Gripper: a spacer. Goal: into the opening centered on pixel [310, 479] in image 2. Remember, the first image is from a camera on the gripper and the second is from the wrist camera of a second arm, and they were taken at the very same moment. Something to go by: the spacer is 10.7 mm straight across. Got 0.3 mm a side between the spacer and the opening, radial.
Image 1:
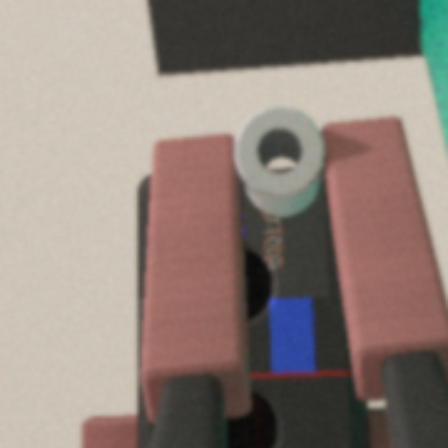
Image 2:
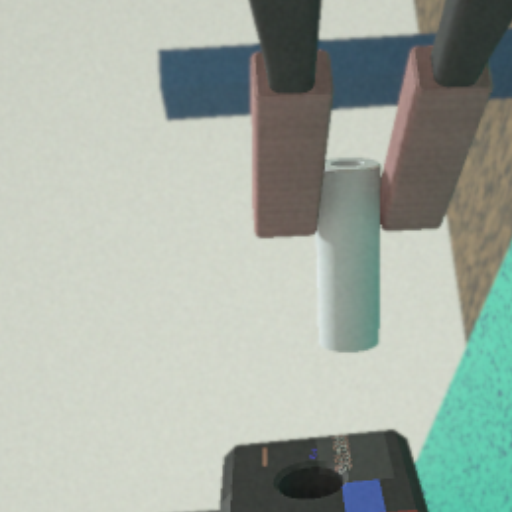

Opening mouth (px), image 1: (236, 284)
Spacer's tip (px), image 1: (282, 177)
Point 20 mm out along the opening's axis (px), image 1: (220, 283)
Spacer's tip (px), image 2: (349, 341)
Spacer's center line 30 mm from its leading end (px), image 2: (347, 167)
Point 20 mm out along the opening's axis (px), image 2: (299, 373)
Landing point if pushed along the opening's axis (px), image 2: (356, 435)
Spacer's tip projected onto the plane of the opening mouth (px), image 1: (290, 188)

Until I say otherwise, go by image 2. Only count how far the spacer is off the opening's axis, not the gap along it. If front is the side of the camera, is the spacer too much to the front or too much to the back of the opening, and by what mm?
Too much to the back, 14.3 mm.

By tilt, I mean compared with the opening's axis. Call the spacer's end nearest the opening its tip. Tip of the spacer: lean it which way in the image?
Right

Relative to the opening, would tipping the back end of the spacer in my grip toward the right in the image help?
No

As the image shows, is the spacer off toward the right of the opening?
Yes
